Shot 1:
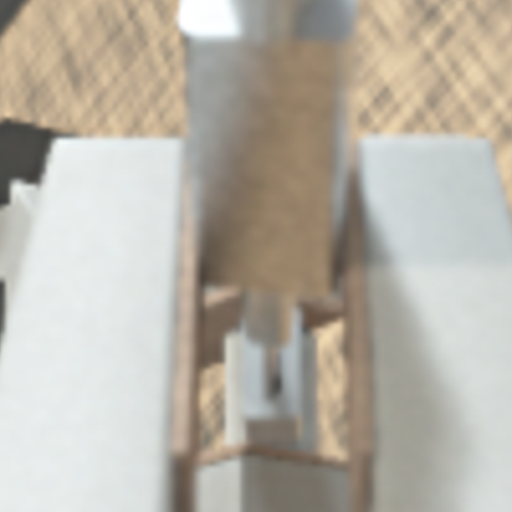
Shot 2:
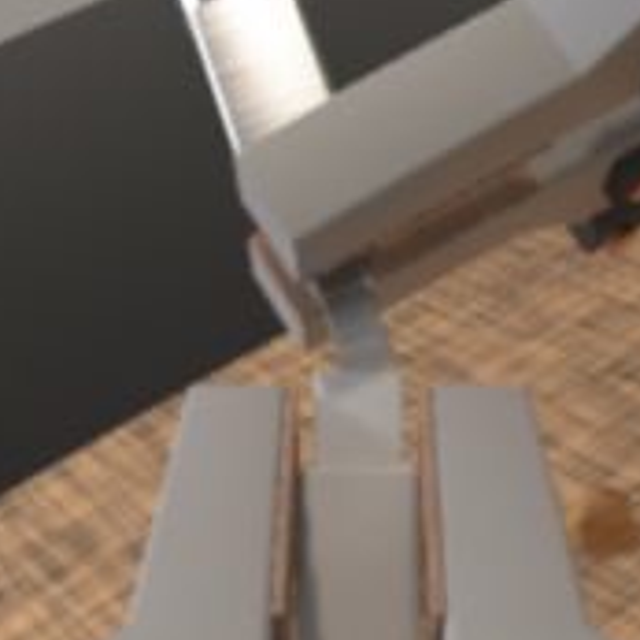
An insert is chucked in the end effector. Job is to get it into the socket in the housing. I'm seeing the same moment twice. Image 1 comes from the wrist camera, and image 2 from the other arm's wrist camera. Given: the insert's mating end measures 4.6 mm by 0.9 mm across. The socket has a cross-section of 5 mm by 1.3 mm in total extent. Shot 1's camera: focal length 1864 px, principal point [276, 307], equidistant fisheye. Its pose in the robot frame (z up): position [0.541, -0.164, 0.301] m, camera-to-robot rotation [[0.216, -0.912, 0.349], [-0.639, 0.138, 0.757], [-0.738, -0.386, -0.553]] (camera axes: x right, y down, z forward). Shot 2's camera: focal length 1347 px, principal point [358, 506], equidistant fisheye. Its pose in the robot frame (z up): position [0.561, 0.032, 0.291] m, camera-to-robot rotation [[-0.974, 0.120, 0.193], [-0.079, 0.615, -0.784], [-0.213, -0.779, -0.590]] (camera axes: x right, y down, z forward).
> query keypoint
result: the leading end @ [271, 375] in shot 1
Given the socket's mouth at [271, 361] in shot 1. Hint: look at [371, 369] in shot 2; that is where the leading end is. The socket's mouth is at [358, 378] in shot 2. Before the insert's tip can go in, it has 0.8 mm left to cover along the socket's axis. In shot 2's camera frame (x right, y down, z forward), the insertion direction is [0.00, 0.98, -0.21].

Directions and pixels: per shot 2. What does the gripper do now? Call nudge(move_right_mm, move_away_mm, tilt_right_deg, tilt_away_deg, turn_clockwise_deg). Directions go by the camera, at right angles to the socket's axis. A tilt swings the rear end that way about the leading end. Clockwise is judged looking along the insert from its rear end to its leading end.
nudge(-1.1, 0.0, 18, 0, -6)

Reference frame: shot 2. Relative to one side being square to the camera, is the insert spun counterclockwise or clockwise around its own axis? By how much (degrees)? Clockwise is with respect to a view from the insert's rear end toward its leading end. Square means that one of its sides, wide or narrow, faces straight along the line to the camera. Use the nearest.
Can't tell exactly from this view: probably between 16° clockwise and 17° counterclockwise. I'd look again from closer, or from another side.
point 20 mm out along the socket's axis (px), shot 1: [271, 274]
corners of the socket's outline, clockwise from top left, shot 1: [262, 326], [280, 326], [280, 397], [261, 397]
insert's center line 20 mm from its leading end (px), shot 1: [273, 191]
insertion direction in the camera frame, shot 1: [0.00, 0.28, 0.96]
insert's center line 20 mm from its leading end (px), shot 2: [302, 174]
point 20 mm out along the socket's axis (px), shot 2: [358, 171]
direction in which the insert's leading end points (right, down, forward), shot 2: [0.32, 0.93, -0.20]
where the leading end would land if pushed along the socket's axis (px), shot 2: [371, 378]
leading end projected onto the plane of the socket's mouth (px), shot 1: [271, 378]

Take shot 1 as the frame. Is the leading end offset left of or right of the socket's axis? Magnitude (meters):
0.0000 m
